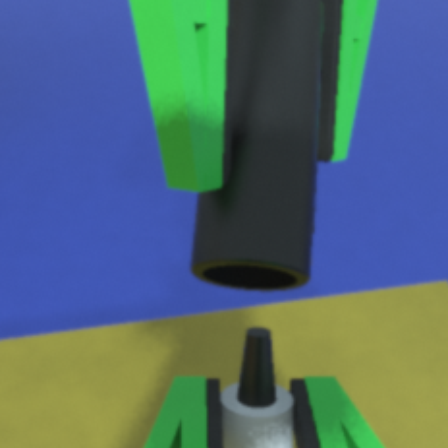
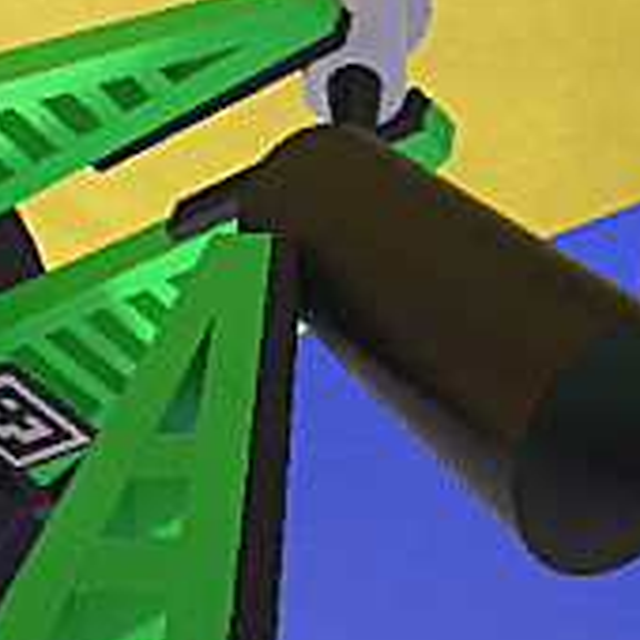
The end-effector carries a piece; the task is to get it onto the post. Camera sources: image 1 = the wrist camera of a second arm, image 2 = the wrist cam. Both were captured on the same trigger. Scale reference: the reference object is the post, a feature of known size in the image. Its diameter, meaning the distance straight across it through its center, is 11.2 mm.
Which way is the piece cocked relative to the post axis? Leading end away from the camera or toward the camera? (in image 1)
Toward

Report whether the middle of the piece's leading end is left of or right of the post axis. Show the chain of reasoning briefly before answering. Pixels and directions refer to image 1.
Leading end at (249, 277), post at (258, 331)
Gap along the axis ≈ 8.3 mm
Pushed straight on, it lands at (247, 338)
Its miss has a component of 10.6 px left
Scale that way ≈ 7.59 px/mm
Offset = 10.6 / 7.59 = 1.4 mm
So: Left

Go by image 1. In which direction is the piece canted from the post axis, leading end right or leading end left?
Left
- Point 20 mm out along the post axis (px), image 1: (263, 182)
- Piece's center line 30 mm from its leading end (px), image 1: (265, 68)
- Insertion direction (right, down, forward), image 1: [0.00, 0.96, 0.29]
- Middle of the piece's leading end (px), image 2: (319, 209)
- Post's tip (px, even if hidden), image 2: (353, 149)
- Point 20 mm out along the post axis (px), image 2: (350, 308)
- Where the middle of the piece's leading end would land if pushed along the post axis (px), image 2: (322, 150)
